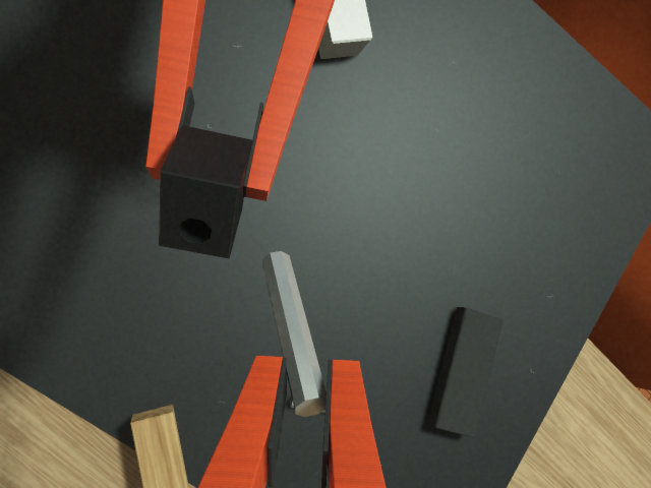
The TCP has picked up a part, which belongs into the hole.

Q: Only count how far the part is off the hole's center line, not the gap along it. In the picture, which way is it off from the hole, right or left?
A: right
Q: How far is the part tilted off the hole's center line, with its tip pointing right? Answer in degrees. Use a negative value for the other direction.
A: -17
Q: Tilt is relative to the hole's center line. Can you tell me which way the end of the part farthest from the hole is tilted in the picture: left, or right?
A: Right
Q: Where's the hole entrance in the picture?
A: [195, 231]
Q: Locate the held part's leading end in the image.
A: [276, 261]
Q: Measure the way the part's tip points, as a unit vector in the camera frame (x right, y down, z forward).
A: [-0.24, -0.70, 0.67]
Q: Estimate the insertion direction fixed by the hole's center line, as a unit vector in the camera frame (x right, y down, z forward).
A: [0.04, -0.66, 0.75]
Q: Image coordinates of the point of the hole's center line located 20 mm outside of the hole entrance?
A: [175, 288]
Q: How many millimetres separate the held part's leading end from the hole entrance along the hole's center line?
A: 5 mm
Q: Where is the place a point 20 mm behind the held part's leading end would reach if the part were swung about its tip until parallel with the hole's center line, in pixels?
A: [265, 322]
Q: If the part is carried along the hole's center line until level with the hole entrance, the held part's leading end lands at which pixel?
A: [278, 247]
